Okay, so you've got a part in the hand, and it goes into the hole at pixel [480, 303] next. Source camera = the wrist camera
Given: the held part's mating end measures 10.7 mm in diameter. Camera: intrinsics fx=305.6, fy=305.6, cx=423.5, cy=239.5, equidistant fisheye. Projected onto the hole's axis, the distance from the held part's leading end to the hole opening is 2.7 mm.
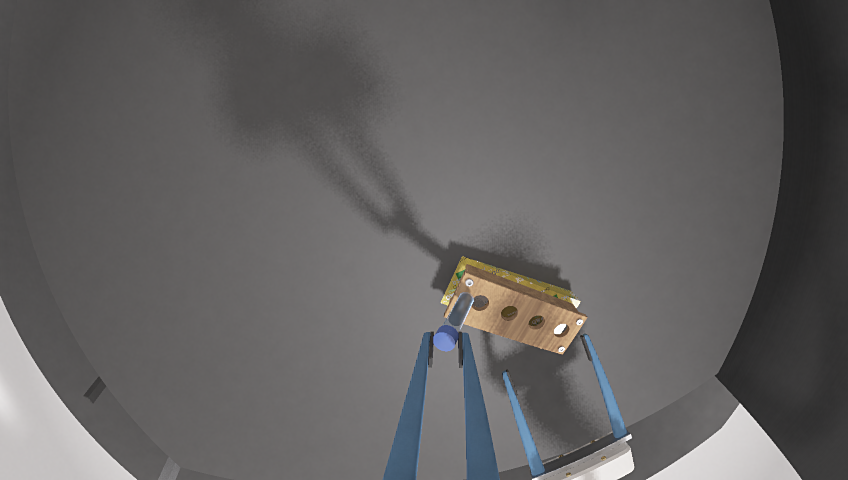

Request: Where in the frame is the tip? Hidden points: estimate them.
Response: (466, 298)
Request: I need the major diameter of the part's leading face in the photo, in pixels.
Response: 14 px
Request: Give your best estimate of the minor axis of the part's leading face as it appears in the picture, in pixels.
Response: 12 px
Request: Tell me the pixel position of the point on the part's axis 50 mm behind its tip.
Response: (446, 337)
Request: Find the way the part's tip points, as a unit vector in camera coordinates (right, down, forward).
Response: [0.35, -0.29, 0.89]
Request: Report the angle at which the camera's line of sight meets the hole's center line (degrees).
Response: 30 degrees
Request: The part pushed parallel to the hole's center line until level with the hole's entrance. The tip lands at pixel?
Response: (466, 296)
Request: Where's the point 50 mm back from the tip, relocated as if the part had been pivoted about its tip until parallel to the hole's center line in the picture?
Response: (471, 340)
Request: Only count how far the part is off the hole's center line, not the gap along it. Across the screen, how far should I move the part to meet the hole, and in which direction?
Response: 9 mm to the right
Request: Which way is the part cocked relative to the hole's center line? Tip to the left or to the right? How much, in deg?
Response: Right, 16 degrees
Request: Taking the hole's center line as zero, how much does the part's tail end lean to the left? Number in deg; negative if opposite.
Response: +16
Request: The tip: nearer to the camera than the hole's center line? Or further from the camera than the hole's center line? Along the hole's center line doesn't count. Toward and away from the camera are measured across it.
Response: Nearer
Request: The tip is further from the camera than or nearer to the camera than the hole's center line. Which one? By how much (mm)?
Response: Nearer, 7 mm
